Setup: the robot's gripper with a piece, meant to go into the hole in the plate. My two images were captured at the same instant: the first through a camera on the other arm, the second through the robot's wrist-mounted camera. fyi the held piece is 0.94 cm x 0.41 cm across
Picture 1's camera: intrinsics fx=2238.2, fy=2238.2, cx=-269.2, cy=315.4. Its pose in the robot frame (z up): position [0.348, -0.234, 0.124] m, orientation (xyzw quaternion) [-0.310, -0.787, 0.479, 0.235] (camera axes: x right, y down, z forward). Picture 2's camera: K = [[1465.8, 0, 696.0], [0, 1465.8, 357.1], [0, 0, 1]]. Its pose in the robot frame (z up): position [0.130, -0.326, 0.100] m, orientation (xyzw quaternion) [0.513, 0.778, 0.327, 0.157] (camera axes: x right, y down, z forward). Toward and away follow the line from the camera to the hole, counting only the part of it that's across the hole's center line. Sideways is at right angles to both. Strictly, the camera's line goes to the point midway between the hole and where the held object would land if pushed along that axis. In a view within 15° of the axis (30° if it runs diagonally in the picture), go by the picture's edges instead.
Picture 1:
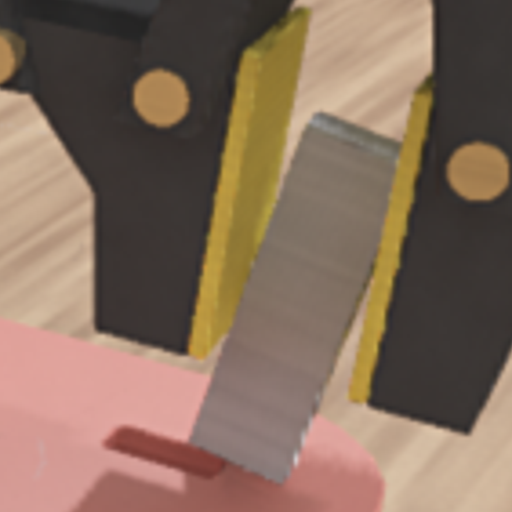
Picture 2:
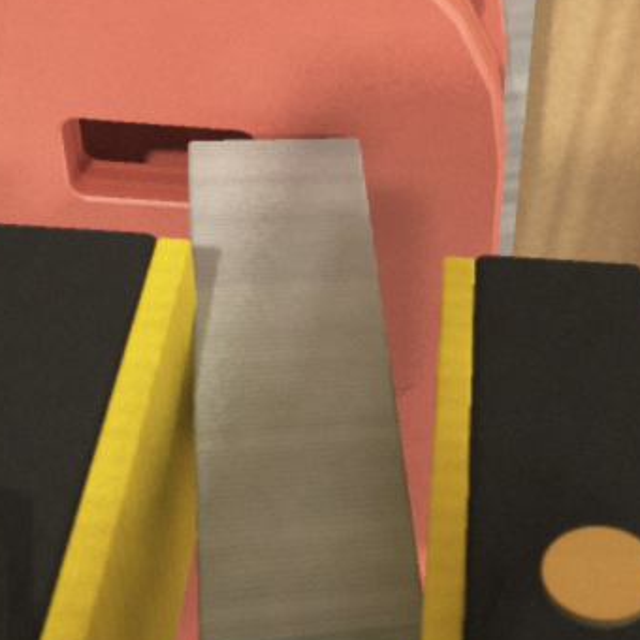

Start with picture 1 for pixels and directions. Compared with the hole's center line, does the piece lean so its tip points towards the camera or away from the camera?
Away
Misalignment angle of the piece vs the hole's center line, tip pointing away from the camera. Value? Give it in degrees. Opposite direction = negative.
6
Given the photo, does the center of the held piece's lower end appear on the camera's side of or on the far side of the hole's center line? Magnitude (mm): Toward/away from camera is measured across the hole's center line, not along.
0.0 mm
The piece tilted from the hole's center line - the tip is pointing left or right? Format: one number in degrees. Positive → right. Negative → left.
-8
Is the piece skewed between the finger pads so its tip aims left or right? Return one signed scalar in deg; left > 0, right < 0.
9
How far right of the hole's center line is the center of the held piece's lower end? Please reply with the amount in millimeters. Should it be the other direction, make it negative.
6.8
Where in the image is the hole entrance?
[164, 450]
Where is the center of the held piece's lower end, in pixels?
[240, 455]
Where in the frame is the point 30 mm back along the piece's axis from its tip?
[348, 176]
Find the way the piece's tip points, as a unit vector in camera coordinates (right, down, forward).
[-0.18, 0.82, 0.55]
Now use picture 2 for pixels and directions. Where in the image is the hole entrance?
[161, 165]
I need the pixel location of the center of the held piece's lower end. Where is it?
[275, 163]
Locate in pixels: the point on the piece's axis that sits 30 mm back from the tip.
[310, 591]
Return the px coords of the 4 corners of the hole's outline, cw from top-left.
[58, 119], [255, 134], [259, 209], [70, 197]
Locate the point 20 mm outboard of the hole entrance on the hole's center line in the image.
[88, 402]
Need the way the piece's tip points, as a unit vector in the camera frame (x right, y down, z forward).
[-0.24, -0.73, 0.65]
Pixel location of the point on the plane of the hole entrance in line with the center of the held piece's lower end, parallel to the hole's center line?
[277, 154]
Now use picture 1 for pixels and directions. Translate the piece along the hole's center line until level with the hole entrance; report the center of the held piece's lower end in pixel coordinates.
[238, 465]
